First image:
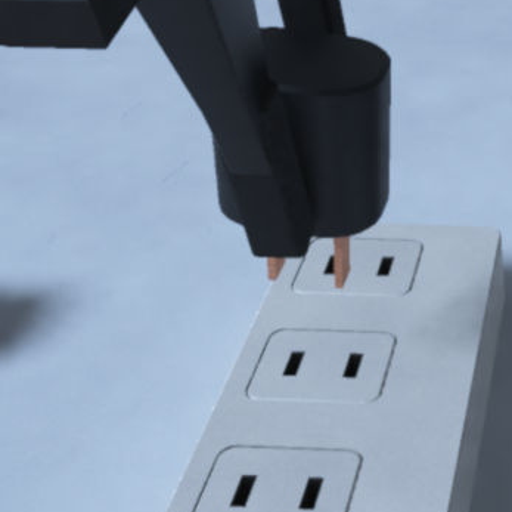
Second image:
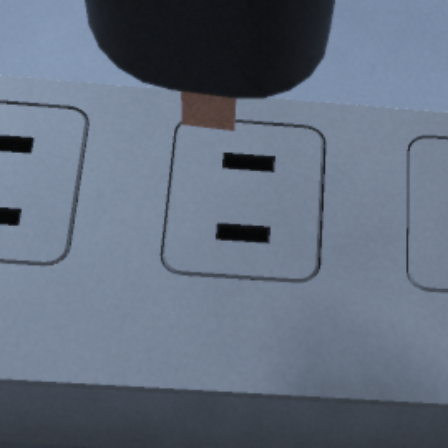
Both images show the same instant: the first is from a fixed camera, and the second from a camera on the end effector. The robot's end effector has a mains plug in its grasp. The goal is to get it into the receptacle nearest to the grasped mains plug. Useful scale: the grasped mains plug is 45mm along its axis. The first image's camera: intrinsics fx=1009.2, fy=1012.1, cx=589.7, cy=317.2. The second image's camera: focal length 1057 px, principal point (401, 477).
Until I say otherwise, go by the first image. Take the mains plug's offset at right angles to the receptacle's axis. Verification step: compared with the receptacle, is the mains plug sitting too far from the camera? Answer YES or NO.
NO
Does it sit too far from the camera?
No.
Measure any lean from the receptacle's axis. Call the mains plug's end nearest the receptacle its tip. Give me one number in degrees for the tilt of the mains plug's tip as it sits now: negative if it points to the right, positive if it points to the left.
+8°
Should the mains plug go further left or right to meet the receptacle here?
left
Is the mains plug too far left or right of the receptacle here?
right
